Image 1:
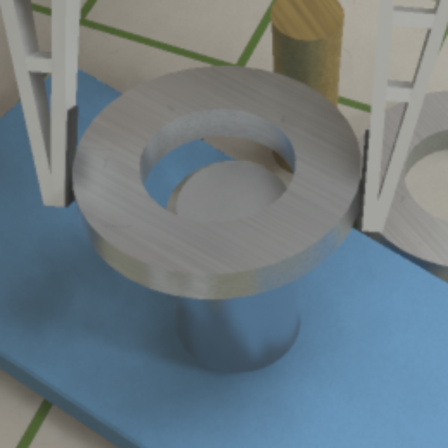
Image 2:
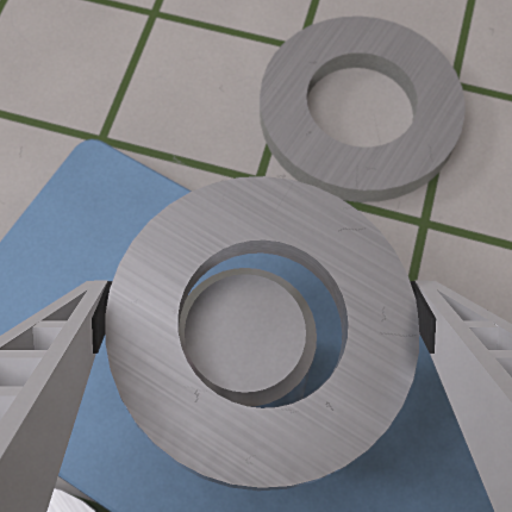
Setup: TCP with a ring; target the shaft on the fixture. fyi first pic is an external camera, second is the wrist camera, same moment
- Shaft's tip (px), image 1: x=234, y=205
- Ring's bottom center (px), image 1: x=220, y=190
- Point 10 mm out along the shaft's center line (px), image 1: x=233, y=170
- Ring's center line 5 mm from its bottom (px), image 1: x=218, y=171
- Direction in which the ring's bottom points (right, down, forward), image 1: [-0.03, 0.64, 0.77]
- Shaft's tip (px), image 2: x=245, y=331
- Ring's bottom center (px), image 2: x=260, y=331
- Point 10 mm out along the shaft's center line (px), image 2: x=245, y=312
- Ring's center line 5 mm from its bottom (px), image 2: x=262, y=323
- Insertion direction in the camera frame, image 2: [0.00, 0.46, 0.89]
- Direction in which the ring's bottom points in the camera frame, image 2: [-0.04, 0.41, 0.91]
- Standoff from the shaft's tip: 3.0 mm
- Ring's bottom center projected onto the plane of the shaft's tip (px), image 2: x=260, y=336
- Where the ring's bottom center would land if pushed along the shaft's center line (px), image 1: x=220, y=200
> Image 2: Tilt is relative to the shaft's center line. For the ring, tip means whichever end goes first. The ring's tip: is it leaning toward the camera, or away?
away
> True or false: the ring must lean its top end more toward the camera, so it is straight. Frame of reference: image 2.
False
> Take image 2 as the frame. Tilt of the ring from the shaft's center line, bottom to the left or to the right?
Left
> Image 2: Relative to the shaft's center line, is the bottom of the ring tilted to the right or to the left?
Left
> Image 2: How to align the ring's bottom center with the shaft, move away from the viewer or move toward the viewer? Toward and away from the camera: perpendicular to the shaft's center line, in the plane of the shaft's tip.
Away
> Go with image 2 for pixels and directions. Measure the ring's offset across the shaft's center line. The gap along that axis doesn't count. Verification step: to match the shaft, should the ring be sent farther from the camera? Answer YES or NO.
YES
